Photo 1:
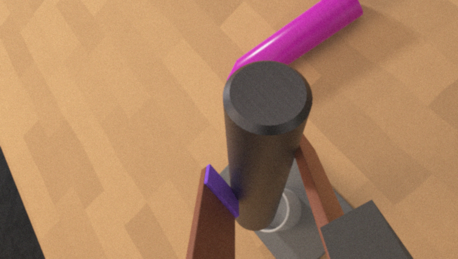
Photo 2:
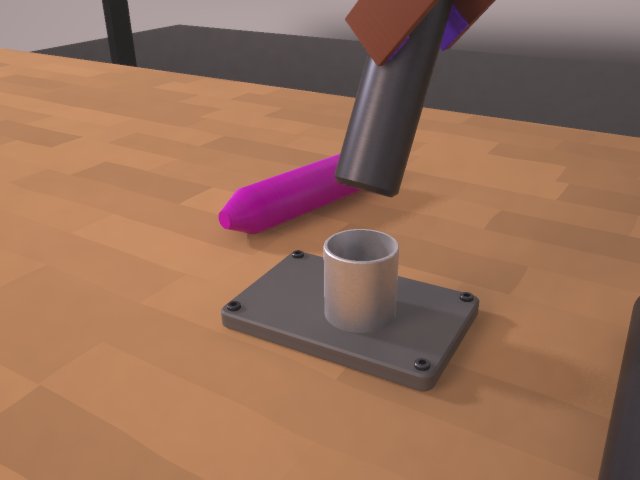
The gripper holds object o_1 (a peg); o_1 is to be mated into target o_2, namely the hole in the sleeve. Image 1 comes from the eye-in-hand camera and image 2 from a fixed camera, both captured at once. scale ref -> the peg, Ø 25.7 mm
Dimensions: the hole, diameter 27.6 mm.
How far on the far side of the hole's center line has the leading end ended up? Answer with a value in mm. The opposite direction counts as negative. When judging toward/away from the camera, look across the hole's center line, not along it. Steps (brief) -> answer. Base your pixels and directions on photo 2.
Photo 2: leading end at [364, 190], hole at [361, 244]
Photo 1: leading end at [254, 209], hole at [266, 208]
Let g be the gap along the axis, d the offset away from photo 2's camera, and s the offset to the right in photo 2
s ≈ 0.9 mm
In photo 2 it looks 21.1 mm out along the axis: 0.89 g + 0.45 d = 21.1
In photo 1 it looks 1.0 mm across the axis (down is positive): -0.93 d + 0.36 s = 1.0
Solving: g = 24.1 mm, d = -0.7 mm
So: -0.7
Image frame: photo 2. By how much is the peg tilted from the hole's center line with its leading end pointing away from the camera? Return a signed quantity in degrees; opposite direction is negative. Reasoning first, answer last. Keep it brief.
If it were straight, the peg would be seen about 68° from end-on
It's seen about 91° from end-on
Its rear end leans 91 - 68 = 23° away from the camera, so its leading end points towards the camera
So: -23
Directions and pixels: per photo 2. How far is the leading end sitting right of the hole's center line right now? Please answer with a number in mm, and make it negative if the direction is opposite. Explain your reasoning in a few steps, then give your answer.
Leading end at [364, 190], hole at [361, 244]
Gap along the axis ≈ 24.1 mm
Pushed straight in, it lands at [363, 245]
Its miss has a component of 2.3 px right
Scale that way ≈ 2.48 px/mm
Offset = 2.3 / 2.48 = 0.9 mm
So: 0.9
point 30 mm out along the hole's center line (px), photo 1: [249, 207]
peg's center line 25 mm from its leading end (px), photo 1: [255, 197]
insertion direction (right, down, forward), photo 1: [0.42, 0.21, 0.88]
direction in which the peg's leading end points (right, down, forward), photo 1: [0.03, 0.47, 0.88]
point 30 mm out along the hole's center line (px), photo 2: [362, 174]
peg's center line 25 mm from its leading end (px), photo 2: [382, 126]
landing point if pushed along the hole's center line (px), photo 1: [267, 209]
